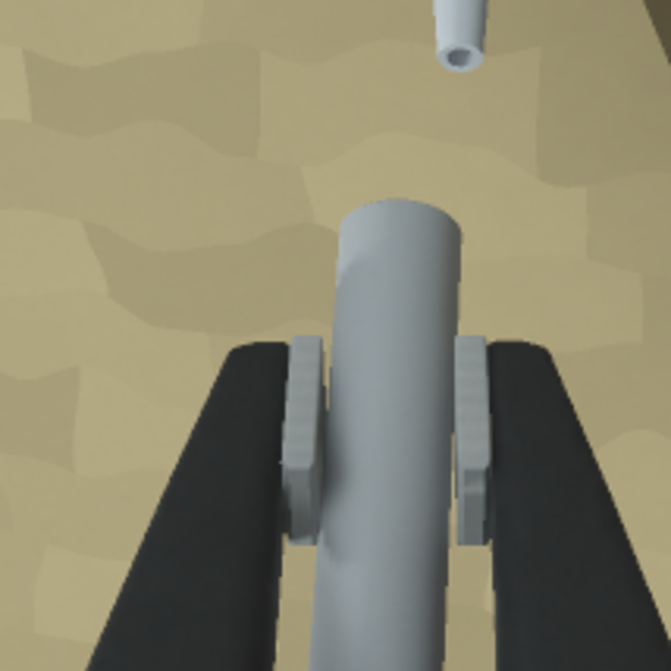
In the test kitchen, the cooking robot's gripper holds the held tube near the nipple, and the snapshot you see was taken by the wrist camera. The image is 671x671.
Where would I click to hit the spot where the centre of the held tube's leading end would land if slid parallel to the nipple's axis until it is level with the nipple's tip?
x=403, y=134

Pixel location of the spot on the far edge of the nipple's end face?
x=460, y=71

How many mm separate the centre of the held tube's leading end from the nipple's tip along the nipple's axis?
9.0 mm

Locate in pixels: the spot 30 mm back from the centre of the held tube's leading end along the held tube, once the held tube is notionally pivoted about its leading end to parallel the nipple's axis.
x=391, y=588

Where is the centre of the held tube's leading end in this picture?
x=401, y=229

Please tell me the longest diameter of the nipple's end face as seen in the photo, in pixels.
45 px

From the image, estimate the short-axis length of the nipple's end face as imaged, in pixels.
28 px

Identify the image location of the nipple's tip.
x=460, y=57

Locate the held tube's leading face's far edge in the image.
x=401, y=260

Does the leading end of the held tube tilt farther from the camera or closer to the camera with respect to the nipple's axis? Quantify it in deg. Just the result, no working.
closer, 1 deg

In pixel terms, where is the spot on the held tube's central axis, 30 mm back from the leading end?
x=380, y=592

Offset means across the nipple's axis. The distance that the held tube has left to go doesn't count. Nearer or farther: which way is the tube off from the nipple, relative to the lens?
Farther

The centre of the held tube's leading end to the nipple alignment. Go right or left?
right

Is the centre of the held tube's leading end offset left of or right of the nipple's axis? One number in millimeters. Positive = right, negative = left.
-4.3

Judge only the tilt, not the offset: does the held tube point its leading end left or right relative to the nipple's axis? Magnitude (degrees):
right, 1 deg

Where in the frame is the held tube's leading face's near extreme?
x=401, y=197
